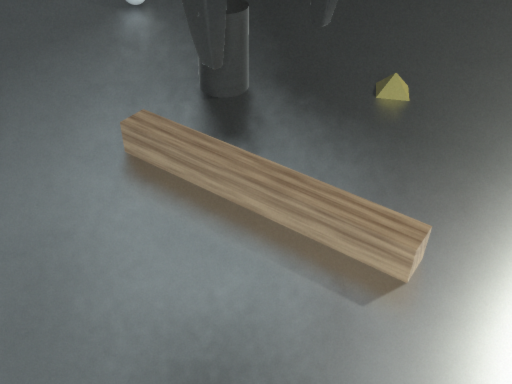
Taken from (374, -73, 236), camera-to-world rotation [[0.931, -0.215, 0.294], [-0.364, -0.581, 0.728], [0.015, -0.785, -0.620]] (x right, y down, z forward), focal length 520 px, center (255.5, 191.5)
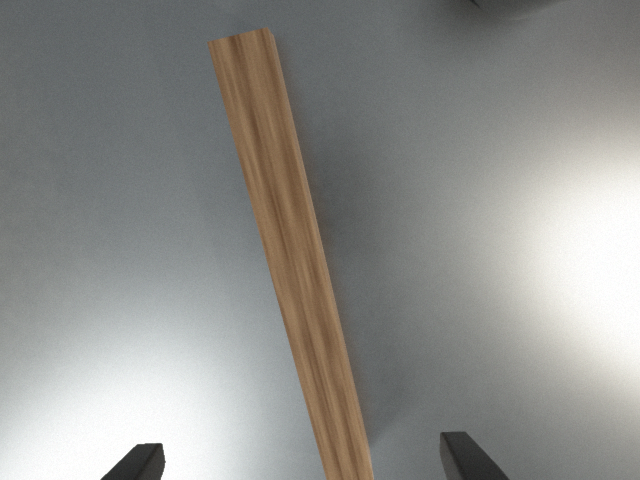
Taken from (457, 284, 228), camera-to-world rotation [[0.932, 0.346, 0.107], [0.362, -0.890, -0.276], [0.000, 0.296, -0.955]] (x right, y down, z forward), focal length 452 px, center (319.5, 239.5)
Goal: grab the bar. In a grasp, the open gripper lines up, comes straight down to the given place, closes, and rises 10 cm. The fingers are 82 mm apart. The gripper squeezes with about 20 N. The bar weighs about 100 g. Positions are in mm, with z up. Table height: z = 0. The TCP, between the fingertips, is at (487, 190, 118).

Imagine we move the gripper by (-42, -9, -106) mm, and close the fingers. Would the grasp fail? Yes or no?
Yes
